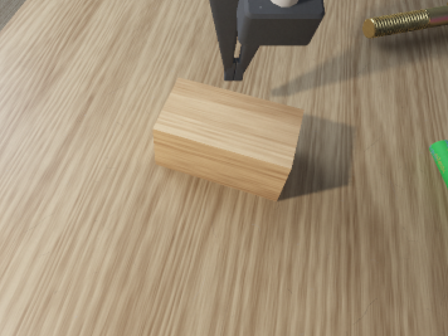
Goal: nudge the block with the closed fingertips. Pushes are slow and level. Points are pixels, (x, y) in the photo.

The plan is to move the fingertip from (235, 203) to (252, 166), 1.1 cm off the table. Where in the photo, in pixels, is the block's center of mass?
(226, 138)

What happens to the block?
It slides, and turns counterclockwise by about 20° (seen from above).
